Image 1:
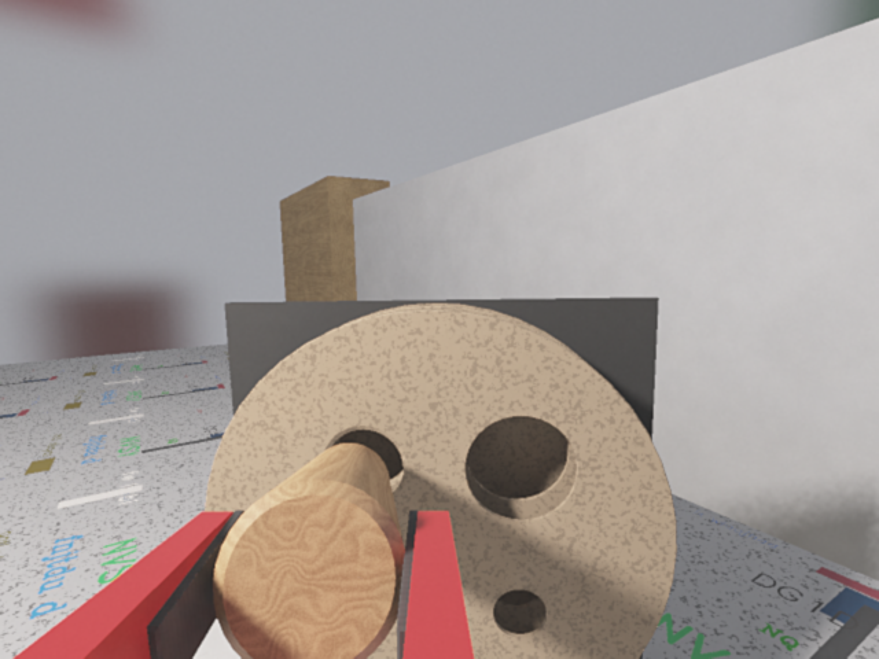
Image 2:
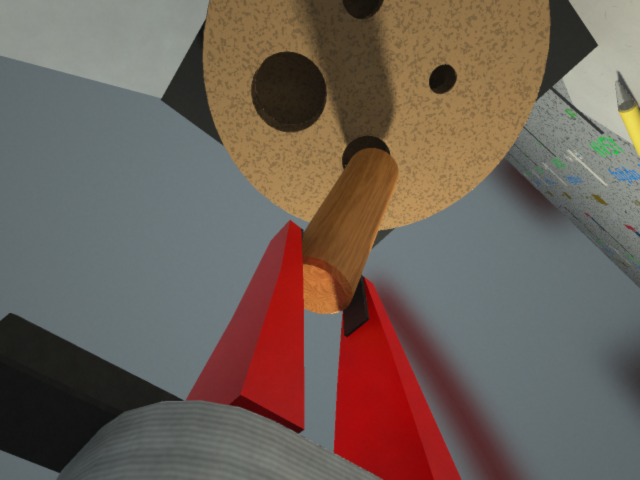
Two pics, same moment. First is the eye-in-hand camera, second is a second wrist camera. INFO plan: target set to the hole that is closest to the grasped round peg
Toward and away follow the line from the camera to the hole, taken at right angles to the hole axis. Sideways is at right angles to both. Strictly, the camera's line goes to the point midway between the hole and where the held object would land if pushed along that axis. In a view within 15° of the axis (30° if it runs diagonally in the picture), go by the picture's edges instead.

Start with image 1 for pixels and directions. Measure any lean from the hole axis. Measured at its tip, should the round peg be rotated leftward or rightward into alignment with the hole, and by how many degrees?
Rightward, 2°

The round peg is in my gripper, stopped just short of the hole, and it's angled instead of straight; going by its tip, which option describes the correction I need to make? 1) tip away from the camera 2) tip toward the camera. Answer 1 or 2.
2

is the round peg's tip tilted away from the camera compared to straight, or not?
yes

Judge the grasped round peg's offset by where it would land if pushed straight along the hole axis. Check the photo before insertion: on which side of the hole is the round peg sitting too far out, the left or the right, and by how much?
The left, 2 mm

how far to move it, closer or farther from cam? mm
closer, 2 mm

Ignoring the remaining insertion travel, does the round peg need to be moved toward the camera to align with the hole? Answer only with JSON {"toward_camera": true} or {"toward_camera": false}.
{"toward_camera": true}

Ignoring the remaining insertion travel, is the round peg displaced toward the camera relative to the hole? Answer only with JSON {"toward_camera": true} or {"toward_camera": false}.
{"toward_camera": false}
